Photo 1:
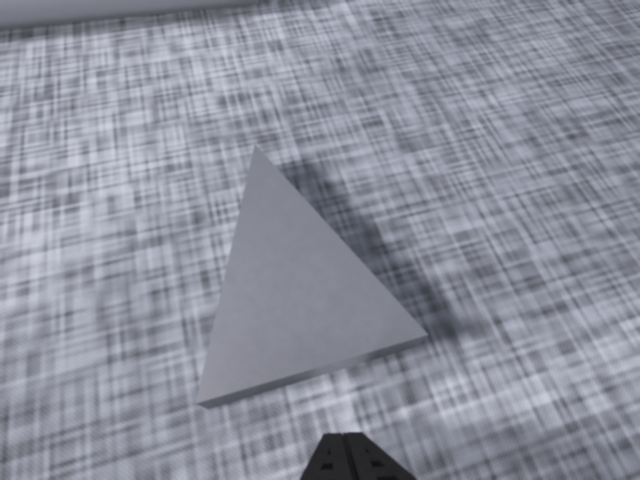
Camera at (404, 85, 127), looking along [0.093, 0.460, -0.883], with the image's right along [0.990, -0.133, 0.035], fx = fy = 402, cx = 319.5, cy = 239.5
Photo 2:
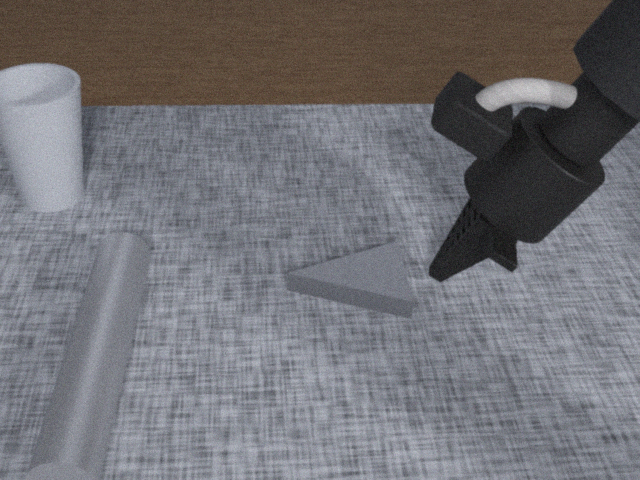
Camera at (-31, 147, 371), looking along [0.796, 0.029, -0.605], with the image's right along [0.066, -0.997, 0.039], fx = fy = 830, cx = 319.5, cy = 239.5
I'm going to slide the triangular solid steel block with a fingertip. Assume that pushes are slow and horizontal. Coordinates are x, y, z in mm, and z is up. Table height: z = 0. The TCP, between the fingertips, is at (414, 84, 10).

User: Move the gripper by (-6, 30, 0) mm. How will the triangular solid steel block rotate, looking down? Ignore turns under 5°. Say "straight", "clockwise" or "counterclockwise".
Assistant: straight
